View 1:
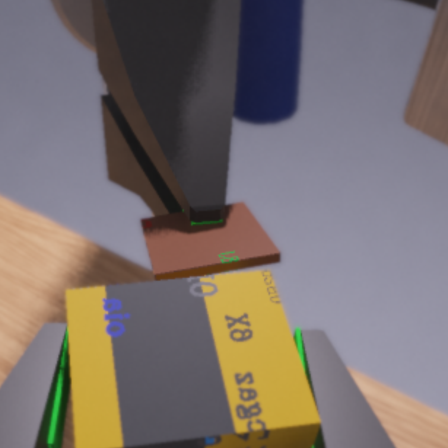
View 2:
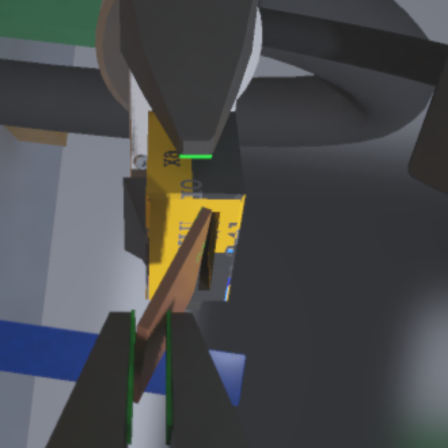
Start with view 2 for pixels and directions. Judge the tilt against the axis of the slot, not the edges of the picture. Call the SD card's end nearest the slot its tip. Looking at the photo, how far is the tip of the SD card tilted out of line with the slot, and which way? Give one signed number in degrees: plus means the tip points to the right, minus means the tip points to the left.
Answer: 21°
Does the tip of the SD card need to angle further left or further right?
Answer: Further left
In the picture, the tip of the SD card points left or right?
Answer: right
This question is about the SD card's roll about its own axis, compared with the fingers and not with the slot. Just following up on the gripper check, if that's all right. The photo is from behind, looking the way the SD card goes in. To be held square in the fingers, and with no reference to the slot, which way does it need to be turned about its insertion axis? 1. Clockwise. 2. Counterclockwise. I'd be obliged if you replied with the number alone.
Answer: 2
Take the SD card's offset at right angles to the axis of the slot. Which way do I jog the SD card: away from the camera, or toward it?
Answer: away
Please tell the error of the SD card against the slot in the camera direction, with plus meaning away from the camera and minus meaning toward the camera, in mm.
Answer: -10.9 mm
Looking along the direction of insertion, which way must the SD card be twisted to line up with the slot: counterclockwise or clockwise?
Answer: counterclockwise
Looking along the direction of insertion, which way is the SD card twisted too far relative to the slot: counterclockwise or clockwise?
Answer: clockwise
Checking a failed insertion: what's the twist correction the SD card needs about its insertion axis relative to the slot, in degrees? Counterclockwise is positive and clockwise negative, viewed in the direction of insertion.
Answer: 5°
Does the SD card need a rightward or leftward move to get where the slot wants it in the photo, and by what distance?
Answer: Rightward, 2.2 mm
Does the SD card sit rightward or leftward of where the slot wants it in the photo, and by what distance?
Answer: Leftward, 2.2 mm
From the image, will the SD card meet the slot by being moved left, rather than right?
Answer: No
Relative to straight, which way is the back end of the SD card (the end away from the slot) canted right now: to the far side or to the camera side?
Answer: Camera side
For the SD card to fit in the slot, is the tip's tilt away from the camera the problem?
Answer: Yes
